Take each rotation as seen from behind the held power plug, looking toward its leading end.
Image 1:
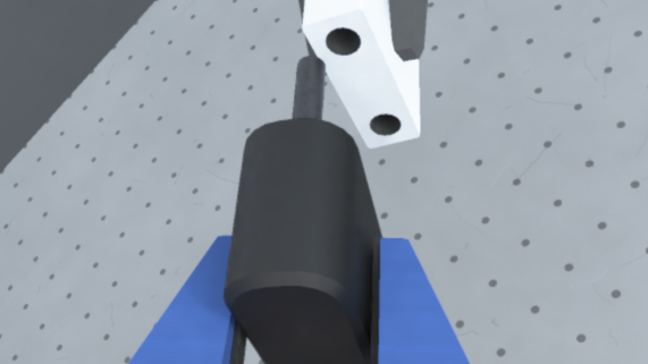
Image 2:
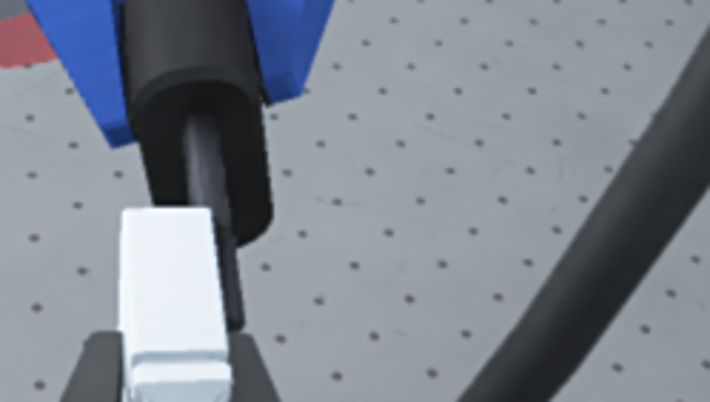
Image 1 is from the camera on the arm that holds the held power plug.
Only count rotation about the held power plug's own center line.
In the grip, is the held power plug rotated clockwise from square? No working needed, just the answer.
No

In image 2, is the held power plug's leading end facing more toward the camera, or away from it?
Toward

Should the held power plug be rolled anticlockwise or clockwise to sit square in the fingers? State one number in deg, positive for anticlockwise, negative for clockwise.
-10

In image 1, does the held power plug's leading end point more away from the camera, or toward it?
Away
